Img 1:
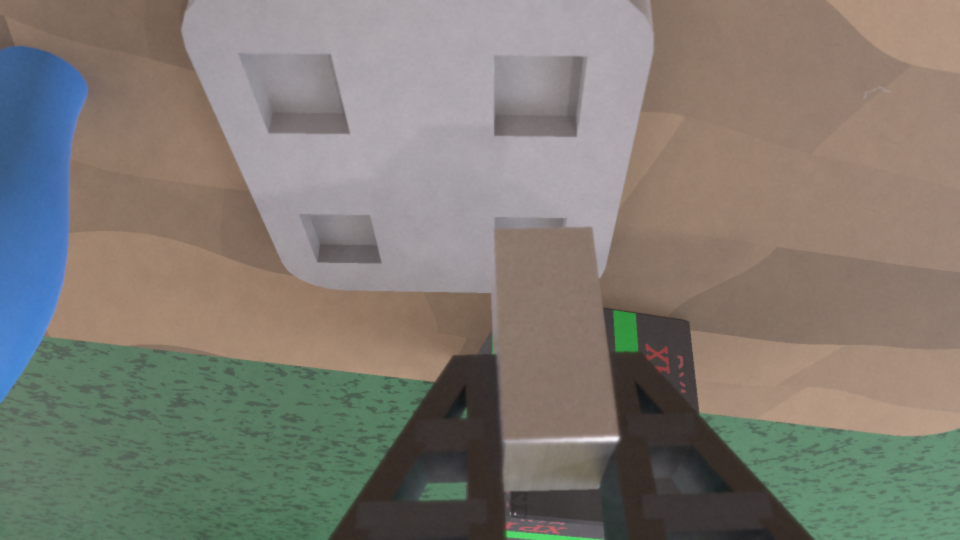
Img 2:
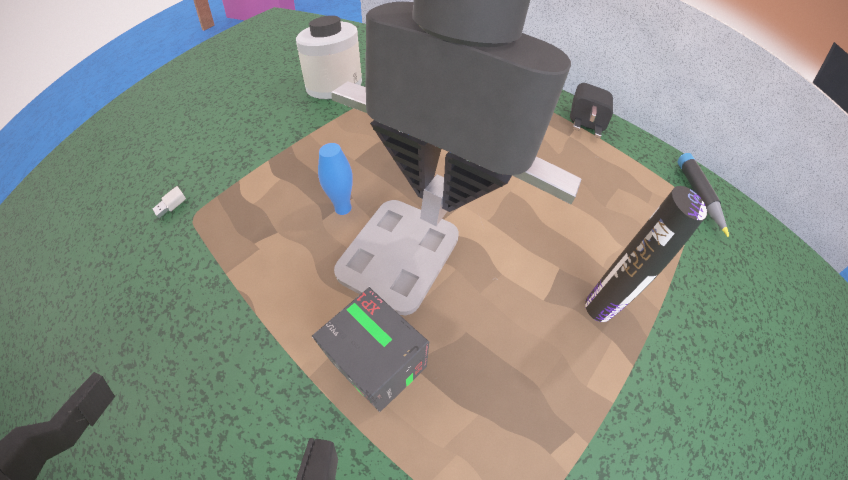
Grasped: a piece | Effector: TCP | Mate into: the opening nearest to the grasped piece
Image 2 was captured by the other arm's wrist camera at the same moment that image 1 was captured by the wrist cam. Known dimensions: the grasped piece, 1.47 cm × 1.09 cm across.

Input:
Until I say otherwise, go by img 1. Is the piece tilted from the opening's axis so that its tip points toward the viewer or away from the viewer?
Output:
Away
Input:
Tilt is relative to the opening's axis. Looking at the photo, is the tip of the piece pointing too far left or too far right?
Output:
It's pointing too far left.
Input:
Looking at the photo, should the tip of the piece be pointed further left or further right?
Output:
It should be pointed further right.
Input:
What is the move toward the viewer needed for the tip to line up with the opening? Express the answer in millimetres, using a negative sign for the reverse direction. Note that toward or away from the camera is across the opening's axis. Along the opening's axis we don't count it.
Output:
-0.1
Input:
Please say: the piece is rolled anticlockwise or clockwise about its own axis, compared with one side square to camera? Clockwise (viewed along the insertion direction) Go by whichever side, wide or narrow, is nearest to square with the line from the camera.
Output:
Clockwise
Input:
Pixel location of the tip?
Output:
(538, 263)
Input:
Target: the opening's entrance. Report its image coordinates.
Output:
(537, 98)
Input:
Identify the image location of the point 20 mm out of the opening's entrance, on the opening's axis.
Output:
(538, 222)
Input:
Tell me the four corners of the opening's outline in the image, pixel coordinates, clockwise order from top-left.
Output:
(493, 55), (587, 56), (577, 137), (493, 136)
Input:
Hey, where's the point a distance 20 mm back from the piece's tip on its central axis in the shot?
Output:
(551, 422)
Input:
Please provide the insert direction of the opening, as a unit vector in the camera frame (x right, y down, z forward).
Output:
[0.03, -0.86, 0.50]
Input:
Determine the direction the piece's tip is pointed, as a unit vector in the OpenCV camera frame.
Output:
[-0.03, -0.84, 0.55]
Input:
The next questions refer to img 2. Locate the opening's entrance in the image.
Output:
(432, 239)
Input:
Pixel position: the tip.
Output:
(434, 214)
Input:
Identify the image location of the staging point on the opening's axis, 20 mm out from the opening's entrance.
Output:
(433, 220)
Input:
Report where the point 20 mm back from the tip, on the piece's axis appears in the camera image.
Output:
(438, 191)
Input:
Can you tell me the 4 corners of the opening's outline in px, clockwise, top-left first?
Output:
(429, 227), (445, 234), (435, 252), (418, 244)
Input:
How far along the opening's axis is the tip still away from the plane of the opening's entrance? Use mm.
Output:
25.8 mm
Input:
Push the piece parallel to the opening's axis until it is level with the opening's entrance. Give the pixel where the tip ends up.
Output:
(432, 239)
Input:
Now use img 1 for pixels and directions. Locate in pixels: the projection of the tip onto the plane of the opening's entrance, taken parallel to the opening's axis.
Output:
(537, 98)
